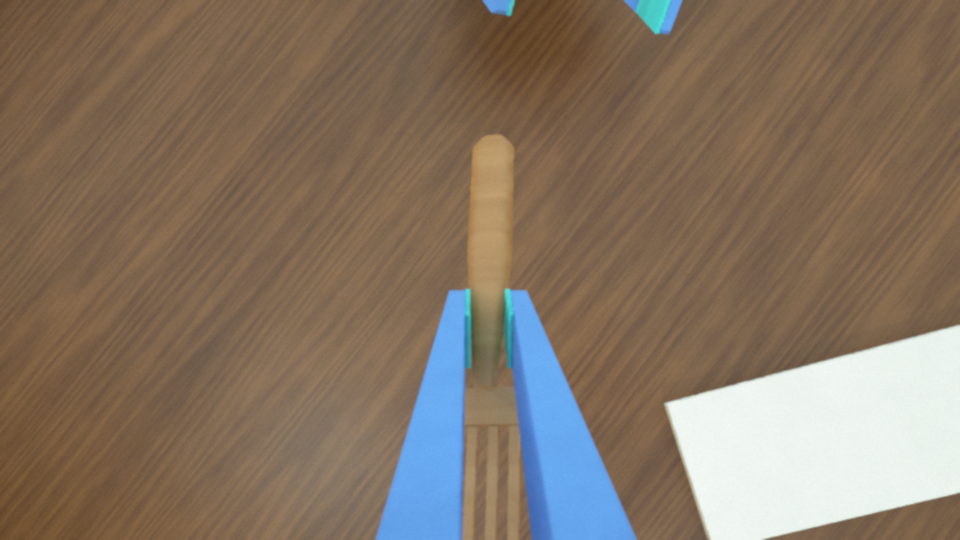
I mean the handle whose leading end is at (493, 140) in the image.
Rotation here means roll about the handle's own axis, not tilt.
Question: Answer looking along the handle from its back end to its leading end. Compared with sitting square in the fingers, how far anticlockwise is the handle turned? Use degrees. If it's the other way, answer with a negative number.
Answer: 11
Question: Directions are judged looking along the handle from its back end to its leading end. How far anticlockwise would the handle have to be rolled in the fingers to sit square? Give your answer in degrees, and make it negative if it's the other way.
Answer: -11
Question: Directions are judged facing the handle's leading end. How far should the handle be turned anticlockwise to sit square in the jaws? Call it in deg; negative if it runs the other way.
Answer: 11
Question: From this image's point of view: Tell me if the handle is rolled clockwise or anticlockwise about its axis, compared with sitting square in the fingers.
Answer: Anticlockwise
